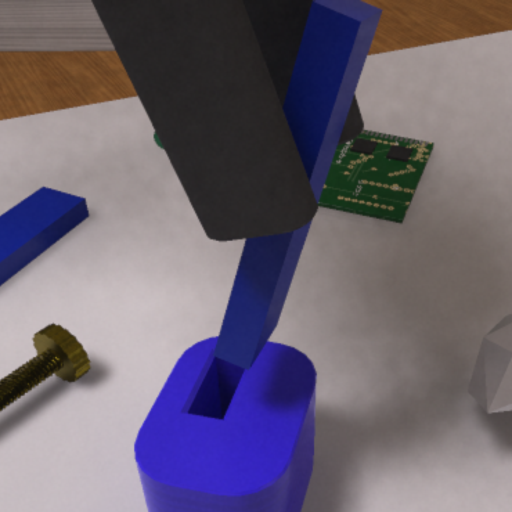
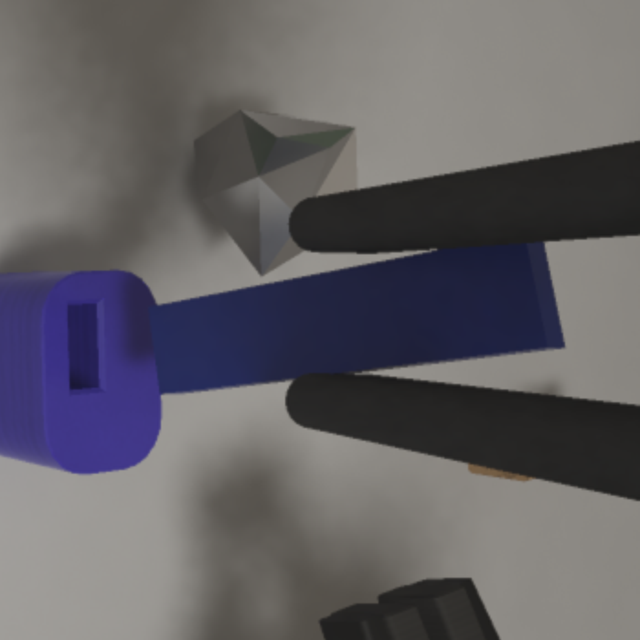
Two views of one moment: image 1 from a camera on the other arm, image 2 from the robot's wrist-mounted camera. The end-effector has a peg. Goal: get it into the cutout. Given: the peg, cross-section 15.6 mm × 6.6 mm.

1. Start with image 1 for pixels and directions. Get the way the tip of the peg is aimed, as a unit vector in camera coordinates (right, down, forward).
[-0.34, 0.78, 0.53]

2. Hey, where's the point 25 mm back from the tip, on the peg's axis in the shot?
[284, 219]

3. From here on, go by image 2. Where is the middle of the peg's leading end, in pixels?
[164, 350]

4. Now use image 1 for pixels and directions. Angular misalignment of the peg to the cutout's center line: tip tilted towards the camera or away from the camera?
Towards

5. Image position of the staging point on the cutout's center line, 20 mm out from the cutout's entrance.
[210, 303]

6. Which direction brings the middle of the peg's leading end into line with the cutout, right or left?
Left

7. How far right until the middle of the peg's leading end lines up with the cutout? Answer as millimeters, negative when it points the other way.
-5.7

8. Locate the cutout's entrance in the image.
[218, 382]

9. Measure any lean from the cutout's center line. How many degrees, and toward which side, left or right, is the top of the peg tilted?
16 degrees, right

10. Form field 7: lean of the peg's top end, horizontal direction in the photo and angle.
Right, 16°

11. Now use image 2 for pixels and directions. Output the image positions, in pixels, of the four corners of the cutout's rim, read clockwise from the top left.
[70, 304], [100, 303], [102, 387], [73, 390]

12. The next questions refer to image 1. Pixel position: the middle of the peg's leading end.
[246, 339]

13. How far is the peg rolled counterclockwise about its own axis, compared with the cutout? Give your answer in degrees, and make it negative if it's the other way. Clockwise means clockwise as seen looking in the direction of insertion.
-4

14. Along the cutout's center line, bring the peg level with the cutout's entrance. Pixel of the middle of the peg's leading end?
[249, 390]

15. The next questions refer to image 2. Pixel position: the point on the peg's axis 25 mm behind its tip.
[302, 328]

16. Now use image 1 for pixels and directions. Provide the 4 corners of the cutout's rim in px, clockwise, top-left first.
[215, 351], [248, 357], [222, 416], [186, 410]

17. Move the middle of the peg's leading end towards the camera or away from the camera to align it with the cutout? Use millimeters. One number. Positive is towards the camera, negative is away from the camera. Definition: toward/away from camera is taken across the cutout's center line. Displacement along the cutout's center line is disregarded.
-2.7

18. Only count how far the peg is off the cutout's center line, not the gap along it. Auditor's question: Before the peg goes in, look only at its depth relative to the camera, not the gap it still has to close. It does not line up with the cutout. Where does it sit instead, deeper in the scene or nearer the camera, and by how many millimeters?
Nearer the camera, 2.7 mm

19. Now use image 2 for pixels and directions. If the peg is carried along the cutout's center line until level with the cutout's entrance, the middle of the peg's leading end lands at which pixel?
[113, 346]

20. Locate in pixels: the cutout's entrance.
[86, 346]

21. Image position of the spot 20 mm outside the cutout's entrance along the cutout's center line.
[165, 352]
